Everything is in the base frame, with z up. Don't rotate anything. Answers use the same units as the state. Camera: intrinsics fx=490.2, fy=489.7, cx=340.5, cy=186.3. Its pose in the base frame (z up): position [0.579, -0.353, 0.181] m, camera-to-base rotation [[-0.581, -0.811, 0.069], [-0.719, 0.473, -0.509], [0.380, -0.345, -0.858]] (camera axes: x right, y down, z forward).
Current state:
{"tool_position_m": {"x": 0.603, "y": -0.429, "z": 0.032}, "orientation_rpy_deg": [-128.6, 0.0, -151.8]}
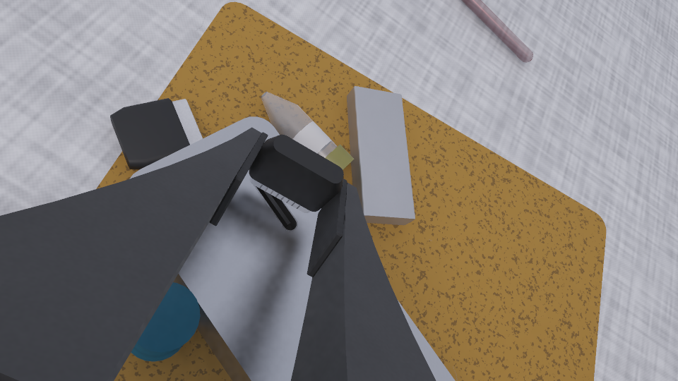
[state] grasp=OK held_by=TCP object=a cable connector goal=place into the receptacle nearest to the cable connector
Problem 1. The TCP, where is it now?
{"x": 0.603, "y": -0.429, "z": 0.032}

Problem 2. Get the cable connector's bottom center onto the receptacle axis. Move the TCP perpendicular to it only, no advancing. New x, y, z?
{"x": 0.603, "y": -0.429, "z": 0.032}
